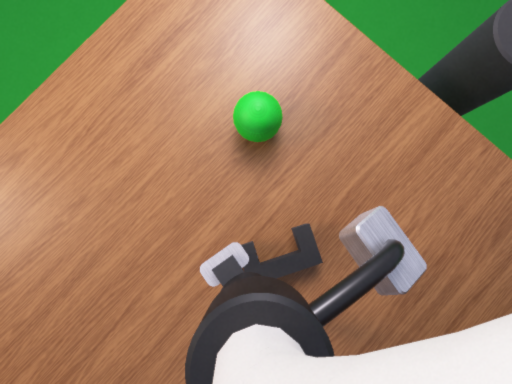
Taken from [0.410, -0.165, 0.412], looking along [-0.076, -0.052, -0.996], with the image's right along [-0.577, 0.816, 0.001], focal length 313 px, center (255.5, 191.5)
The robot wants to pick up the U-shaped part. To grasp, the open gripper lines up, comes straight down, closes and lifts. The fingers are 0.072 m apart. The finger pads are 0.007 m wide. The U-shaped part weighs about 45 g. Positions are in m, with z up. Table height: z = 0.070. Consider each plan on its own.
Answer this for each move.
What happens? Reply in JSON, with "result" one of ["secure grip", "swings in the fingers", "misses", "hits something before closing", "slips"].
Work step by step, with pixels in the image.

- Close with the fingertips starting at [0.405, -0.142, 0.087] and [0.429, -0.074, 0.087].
Open fingertips: [276, 229] and [318, 288]
Their height above the table: 0.017 m
Way in: clear.
The fingers overlap it by 0.006 m from their tips.
Width at the pads: 0.017 m
Once gripped, the pads press on it about 15° from head-on.
Weight: about 45 g
Center of mass: [280, 257], 0.019 m horizontally from the middle of where it's gripped
The pads can hold that.
Answer: {"result": "secure grip"}

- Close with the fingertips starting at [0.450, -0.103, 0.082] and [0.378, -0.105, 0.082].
Open fingertips: [281, 288] and [319, 229]
Their height above the table: 0.012 m
Way in: clear.
The fingers overlap it by 0.011 m from their tips.
They meet a corner or a slope.
That's too steep for friction to hold.
Answer: {"result": "slips"}
